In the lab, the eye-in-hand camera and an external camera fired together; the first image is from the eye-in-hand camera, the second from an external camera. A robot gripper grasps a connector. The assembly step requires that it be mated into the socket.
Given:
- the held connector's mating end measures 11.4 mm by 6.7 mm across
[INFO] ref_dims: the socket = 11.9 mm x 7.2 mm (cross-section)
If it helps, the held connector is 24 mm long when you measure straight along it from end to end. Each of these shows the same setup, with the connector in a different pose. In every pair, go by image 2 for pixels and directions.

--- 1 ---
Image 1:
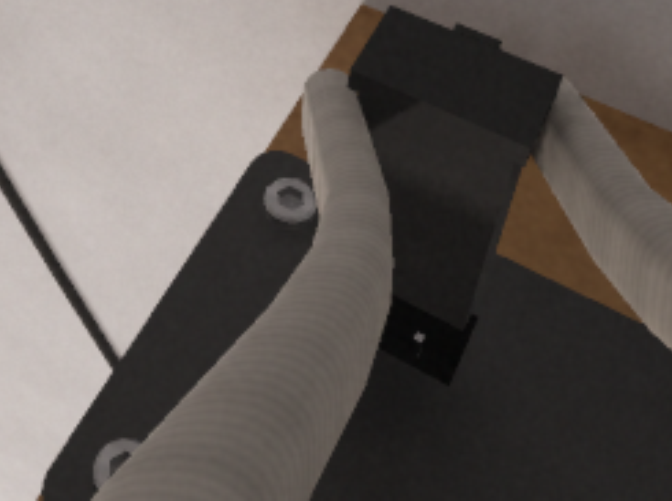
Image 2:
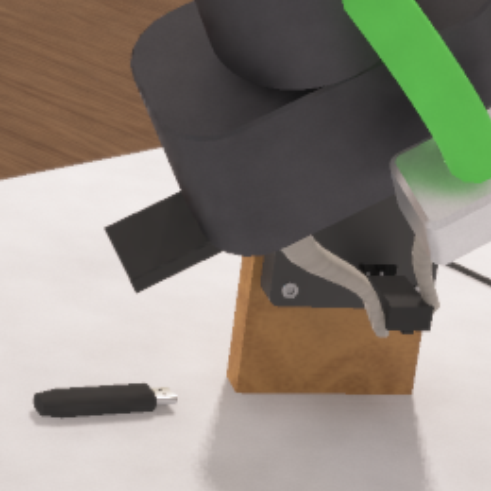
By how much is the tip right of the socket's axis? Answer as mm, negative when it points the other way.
0.0
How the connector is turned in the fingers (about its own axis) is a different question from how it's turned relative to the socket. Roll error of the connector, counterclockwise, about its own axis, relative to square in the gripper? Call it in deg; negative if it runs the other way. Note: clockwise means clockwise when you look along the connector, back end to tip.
-30
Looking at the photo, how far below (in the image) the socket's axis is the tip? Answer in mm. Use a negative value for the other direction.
0.1
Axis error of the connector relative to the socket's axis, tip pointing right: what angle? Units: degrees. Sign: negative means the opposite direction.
0
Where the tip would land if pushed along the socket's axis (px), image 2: (376, 276)
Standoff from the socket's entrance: 7.9 mm

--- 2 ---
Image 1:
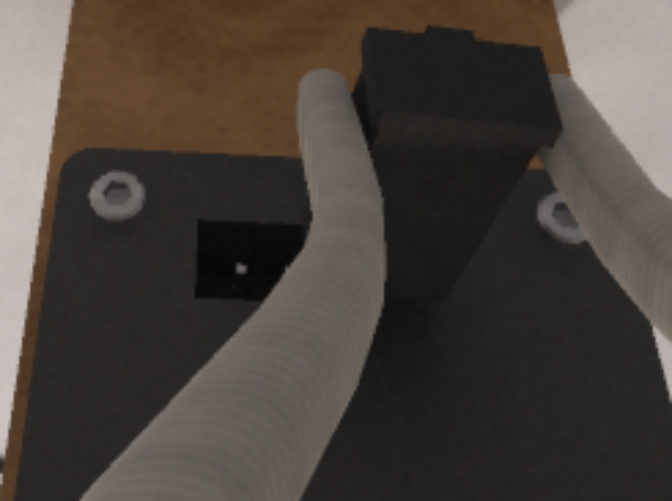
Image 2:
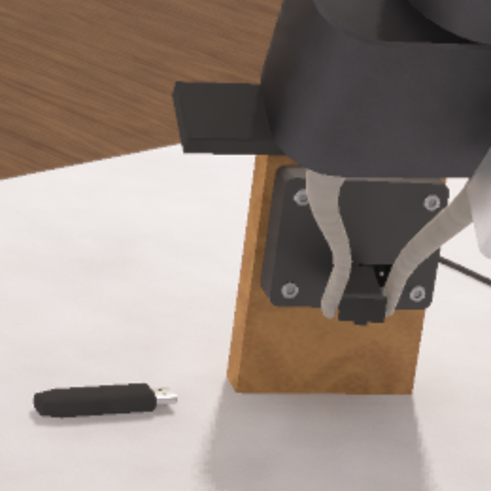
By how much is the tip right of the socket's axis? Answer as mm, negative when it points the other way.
-8.4
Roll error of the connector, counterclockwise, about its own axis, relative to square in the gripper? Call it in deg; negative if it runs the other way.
0
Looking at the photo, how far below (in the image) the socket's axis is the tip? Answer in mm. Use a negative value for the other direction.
-1.8
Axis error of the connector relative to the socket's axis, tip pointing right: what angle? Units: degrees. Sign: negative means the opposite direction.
9
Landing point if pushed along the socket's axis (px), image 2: (348, 273)
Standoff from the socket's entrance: 2.3 mm

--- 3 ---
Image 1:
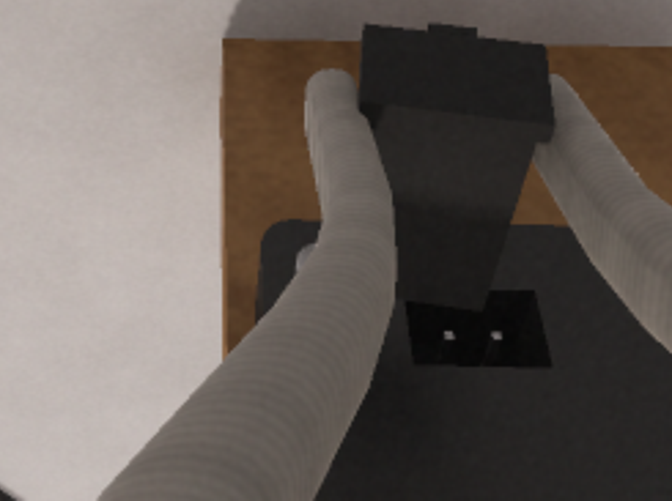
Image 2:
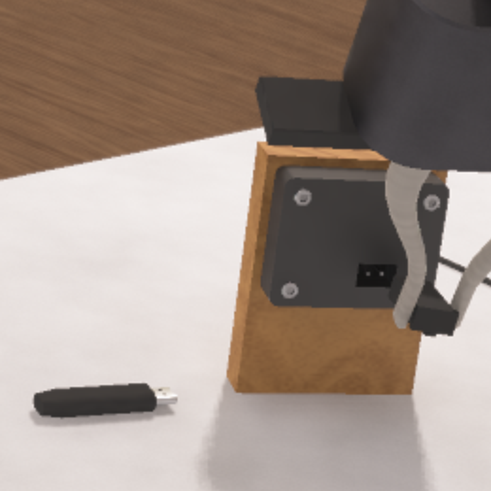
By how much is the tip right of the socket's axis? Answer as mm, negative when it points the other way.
6.9
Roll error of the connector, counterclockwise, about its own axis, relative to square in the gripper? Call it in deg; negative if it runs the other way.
-8
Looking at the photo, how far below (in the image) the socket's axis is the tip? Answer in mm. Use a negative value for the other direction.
1.1
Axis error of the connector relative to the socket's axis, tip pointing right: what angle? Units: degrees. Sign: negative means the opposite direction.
0
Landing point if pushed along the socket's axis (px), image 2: (399, 276)
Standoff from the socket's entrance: 9.3 mm

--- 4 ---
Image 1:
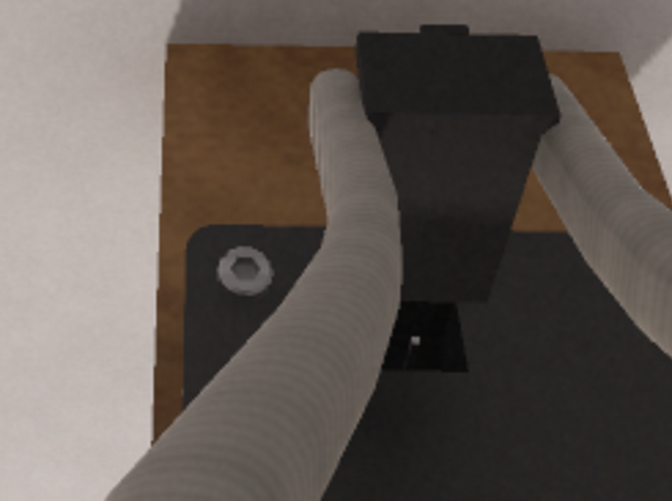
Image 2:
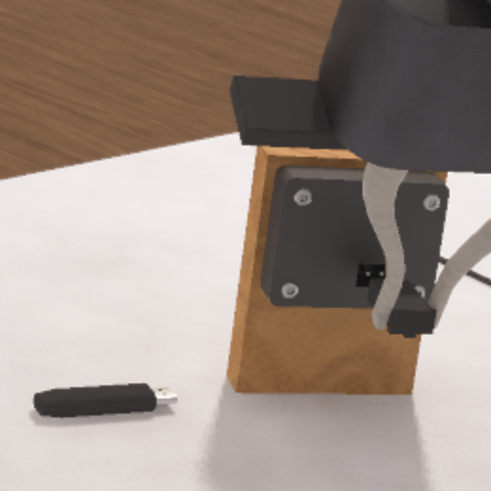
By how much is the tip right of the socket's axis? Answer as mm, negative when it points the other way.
0.0
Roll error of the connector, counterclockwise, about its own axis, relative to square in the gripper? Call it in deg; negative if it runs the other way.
0
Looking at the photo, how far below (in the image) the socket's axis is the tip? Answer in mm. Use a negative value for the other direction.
0.0
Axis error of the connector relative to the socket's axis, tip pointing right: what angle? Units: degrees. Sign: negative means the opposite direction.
0
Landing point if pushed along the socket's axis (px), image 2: (376, 275)
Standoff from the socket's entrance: 10.5 mm

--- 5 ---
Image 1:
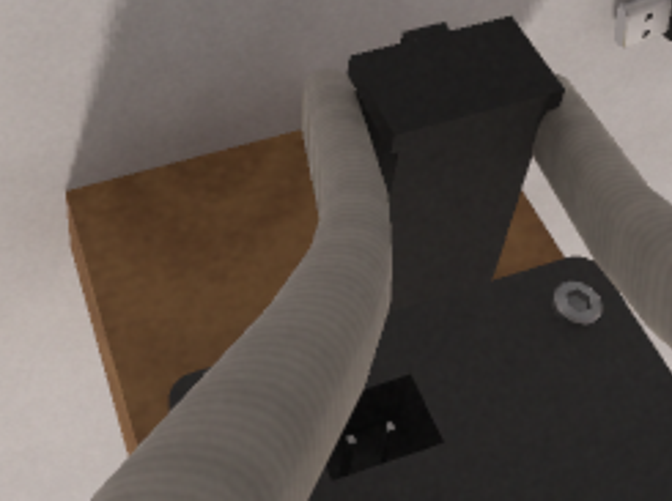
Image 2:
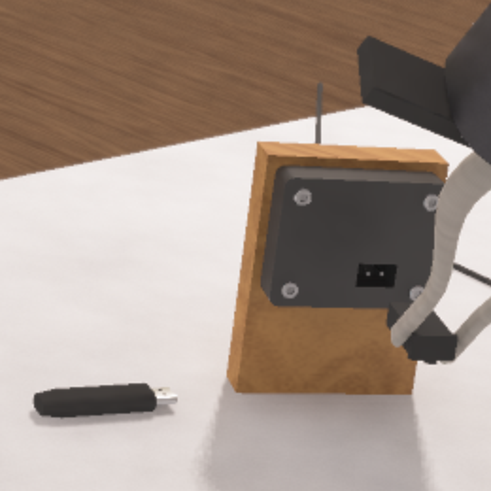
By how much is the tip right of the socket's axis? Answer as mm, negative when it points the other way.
0.1
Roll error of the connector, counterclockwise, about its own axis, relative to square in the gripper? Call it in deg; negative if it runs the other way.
19
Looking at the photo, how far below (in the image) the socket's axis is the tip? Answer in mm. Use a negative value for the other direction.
0.0
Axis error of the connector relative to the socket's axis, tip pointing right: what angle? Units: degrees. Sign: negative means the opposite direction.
0
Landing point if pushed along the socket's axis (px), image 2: (376, 275)
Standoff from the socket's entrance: 28.6 mm
